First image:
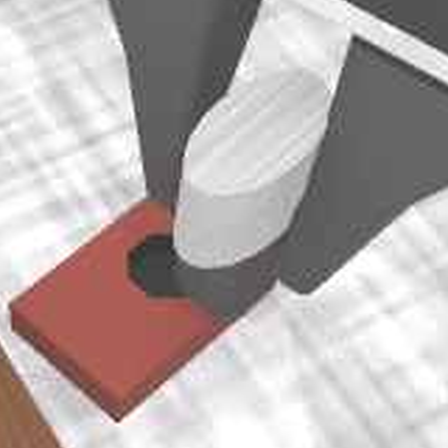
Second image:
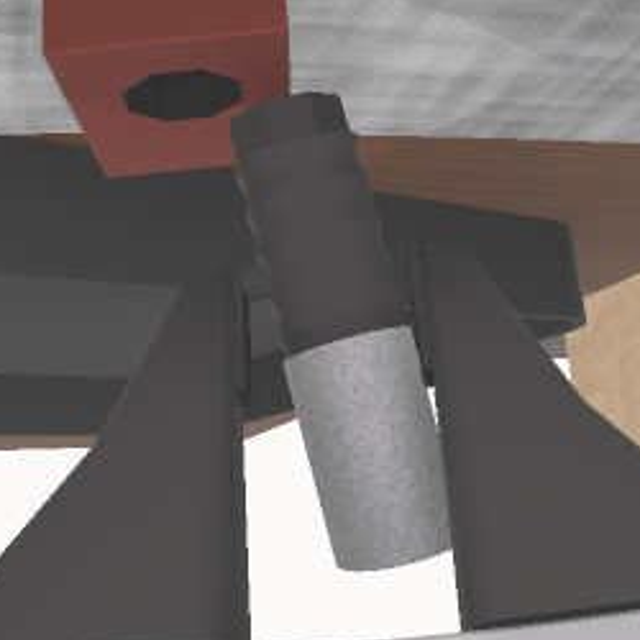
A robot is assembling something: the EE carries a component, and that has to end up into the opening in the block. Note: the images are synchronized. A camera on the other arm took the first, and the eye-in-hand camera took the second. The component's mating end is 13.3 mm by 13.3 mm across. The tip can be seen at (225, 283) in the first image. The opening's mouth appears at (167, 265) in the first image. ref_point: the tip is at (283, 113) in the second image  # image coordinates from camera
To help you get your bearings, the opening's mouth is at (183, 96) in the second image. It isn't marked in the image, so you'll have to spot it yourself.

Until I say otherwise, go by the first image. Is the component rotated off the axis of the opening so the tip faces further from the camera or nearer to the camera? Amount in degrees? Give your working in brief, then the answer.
If it were straight, the component would be seen about 36° from end-on
It's seen about 25° from end-on
Its back end leans 36 - 25 = 11° nearer to the camera, so its tip points further from the camera
Answer: 11° further

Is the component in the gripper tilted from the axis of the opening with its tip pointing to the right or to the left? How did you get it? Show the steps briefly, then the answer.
Tip at (225, 283)
50 mm back along its center line: (257, 138)
If it were straight, that would be at (242, 84)
The difference has a component of 17.0 px to the right
At about 6.87 px/mm, that's 17.0 / 6.87 = 2.5 mm
Its back end leans asin(2.5 / 50) = 3° that way, so its tip points to the left
Answer: left

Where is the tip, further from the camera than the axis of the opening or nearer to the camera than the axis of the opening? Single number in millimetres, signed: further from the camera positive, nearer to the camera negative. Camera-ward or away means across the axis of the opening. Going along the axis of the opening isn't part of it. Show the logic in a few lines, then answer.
The first image: tip at (225, 283), opening at (167, 265)
The second image: tip at (283, 113), opening at (183, 96)
Let g be the gap along the axis, d the offset away from the first image's camera, and s the offset to the right in the first image
s ≈ 10.3 mm
In the first image it looks -2.6 mm out along the axis: 0.59 g + 0.8 d - 0.03 s = -2.6
In the second image it looks 2.7 mm out along the axis: 0.91 g - 0.29 d - 0.3 s = 2.7
Solving: g = 4.4 mm, d = -6.1 mm
Answer: -6.1

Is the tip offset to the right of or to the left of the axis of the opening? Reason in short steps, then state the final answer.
Tip at (225, 283), opening at (167, 265)
Gap along the axis ≈ 4.3 mm
Pushed straight in, it lands at (224, 297)
Its miss has a component of 58.6 px to the right
Scale that way ≈ 5.69 px/mm
Offset = 58.6 / 5.69 = 10.3 mm
Answer: right
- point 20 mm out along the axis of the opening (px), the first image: (170, 194)
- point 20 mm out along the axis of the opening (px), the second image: (193, 255)
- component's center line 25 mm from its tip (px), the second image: (338, 318)
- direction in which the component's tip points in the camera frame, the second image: [-0.25, -0.96, 0.13]
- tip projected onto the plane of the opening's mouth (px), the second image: (279, 80)
